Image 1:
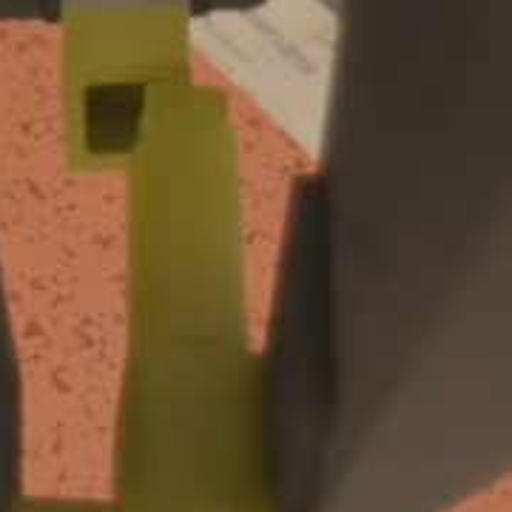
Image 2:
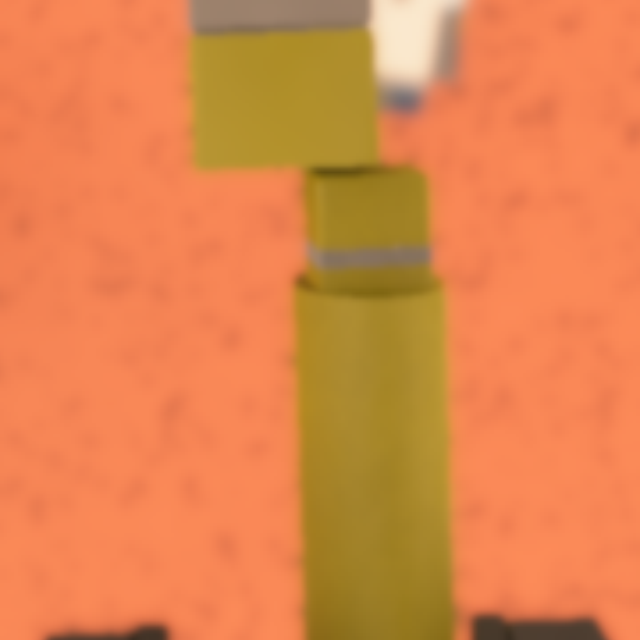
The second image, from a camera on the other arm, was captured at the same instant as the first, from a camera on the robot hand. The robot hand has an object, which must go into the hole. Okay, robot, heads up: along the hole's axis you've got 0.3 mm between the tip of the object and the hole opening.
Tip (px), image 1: (181, 115)
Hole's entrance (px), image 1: (126, 118)
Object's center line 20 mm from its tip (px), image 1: (186, 326)
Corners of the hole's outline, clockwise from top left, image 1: (82, 84), (169, 80), (169, 151), (86, 154)
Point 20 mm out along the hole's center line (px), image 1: (128, 315)
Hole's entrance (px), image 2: (286, 165)
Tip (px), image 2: (364, 169)
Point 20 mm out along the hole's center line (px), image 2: (303, 560)
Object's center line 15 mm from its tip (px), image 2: (373, 463)
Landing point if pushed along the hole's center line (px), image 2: (364, 162)
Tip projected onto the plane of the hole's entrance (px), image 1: (181, 112)
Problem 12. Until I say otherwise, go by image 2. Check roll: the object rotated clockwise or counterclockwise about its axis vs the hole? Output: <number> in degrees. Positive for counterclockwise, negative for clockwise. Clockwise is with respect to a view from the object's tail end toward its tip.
-7.6
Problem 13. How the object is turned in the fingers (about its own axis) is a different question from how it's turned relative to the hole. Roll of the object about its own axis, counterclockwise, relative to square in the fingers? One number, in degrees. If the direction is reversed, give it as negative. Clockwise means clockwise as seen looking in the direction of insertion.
-7.6
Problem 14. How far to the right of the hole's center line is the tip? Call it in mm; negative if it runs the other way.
3.9
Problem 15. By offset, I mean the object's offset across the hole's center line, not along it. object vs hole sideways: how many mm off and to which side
3.9 mm, right
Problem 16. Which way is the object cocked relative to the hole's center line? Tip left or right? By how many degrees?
Right, 0.5°
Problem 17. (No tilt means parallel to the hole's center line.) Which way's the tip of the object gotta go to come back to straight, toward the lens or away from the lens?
Away
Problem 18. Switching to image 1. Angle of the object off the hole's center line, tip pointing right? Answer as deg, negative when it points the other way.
0.5
